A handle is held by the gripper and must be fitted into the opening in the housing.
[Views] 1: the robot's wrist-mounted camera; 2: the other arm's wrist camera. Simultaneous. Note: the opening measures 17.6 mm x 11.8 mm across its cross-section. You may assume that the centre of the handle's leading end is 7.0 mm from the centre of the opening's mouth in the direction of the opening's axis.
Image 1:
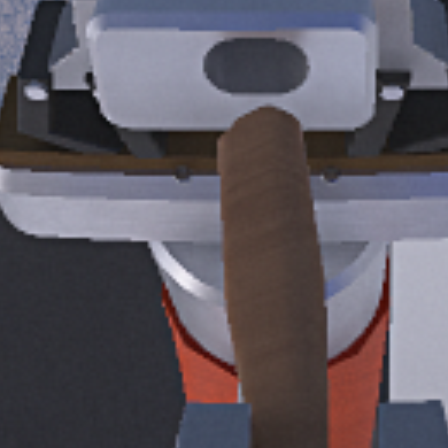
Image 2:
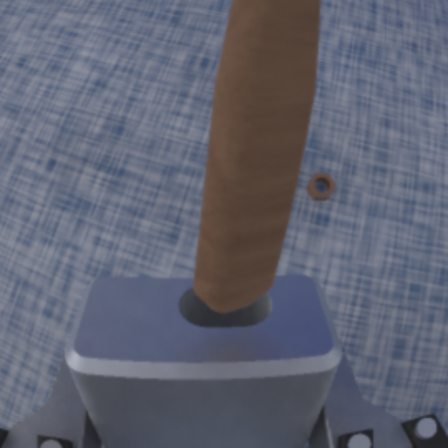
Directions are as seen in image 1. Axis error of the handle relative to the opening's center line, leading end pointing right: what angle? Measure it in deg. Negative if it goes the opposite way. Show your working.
Leading end at (258, 121)
50 mm back along its center line: (284, 388)
If it were straight, that would be at (242, 391)
The difference has a component of 42.3 px right
At about 8.4 px/mm, that's 42.3 / 8.4 = 5.0 mm
Its rear end leans asin(5.0 / 50) = 6° that way, so its leading end points left
Answer: -6

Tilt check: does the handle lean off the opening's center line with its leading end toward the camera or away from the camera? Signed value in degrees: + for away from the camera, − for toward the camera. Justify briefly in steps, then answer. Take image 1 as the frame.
If it were straight, the handle would be seen about 42° from end-on
It's seen about 41° from end-on
Its rear end leans 42 - 41 = 1° toward the camera, so its leading end points away from the camera
Answer: 1

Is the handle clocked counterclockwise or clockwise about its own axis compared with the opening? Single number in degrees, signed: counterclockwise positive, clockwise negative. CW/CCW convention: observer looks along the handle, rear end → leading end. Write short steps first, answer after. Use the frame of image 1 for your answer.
Across its leading end, its midline runs from (236, 131) to (280, 110)
Matched to the opening, that would run from (233, 122) to (284, 119)
So it's rolled about 27° counterclockwise
Answer: 27

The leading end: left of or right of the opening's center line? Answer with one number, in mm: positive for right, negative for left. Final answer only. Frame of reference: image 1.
1.1

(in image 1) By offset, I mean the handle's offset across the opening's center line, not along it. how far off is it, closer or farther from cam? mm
farther, 5.5 mm

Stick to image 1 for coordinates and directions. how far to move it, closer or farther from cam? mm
closer, 5.5 mm
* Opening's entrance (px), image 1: (256, 67)
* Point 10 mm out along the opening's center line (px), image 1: (253, 106)
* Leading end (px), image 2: (231, 299)
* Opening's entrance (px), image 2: (225, 304)
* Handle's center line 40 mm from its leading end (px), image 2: (271, 55)
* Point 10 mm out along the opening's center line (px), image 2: (226, 264)
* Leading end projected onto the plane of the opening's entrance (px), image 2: (229, 326)
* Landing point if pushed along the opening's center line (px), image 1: (260, 93)

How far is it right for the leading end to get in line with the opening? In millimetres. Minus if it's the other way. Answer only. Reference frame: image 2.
-0.9

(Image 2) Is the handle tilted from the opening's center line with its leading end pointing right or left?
Left
